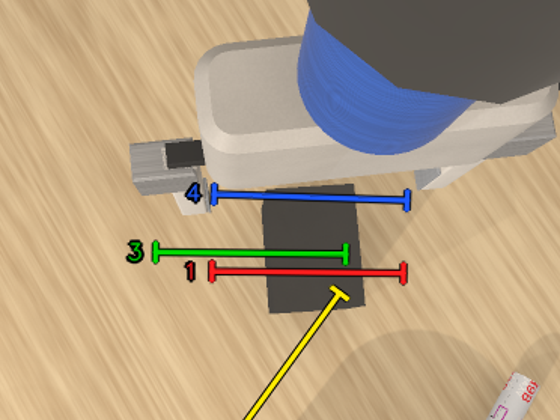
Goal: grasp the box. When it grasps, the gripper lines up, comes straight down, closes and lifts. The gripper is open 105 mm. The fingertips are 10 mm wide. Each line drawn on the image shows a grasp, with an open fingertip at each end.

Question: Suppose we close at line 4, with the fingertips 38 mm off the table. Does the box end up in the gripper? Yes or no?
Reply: Yes
